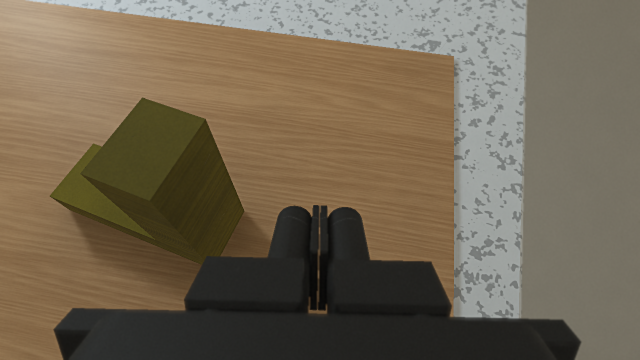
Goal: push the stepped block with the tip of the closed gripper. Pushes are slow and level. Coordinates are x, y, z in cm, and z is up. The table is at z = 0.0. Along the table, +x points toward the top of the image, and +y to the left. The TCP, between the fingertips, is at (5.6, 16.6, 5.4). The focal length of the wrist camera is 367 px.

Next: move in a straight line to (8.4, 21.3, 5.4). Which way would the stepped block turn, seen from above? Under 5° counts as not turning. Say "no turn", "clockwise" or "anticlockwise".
anticlockwise

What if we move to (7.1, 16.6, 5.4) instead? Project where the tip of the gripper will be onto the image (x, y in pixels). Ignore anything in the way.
(319, 188)

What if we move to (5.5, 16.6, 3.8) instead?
(319, 252)

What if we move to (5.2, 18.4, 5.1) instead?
(258, 246)

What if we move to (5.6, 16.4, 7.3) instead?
(325, 205)

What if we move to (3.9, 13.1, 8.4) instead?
(480, 256)

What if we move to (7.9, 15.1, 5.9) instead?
(363, 161)
